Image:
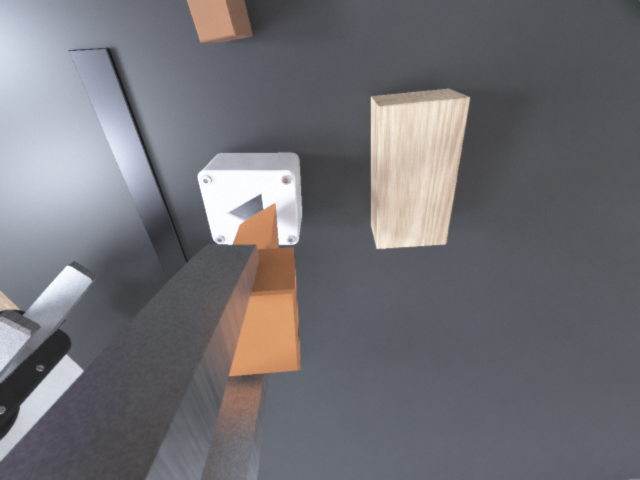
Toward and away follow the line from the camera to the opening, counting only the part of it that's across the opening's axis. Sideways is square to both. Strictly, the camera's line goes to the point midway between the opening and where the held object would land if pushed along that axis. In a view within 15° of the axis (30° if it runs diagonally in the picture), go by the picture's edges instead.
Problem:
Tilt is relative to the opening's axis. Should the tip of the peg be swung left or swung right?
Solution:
It should be swung right.
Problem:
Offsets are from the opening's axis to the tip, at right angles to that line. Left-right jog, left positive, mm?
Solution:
10 mm
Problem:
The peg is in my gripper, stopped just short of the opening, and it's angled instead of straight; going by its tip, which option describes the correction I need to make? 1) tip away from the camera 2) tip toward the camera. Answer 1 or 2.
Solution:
2
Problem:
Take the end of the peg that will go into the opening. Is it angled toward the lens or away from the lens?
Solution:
Away from the lens
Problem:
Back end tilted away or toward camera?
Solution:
toward
